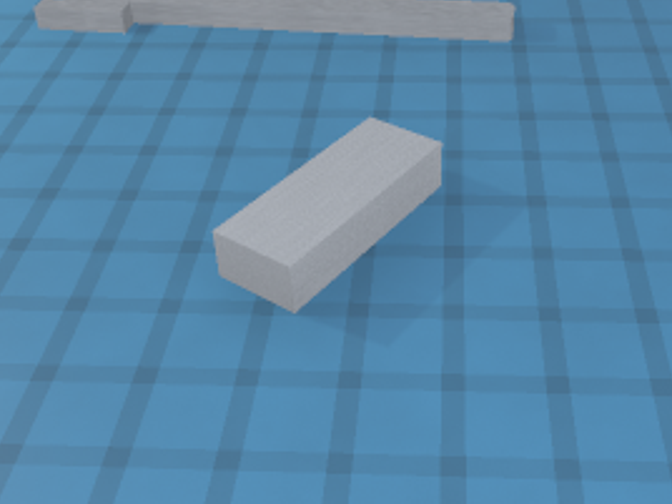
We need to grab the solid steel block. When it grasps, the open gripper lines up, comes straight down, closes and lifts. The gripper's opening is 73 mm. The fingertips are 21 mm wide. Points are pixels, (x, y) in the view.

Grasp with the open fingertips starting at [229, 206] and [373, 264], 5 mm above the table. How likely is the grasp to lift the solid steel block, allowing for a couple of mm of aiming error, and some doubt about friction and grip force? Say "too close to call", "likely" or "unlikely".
likely
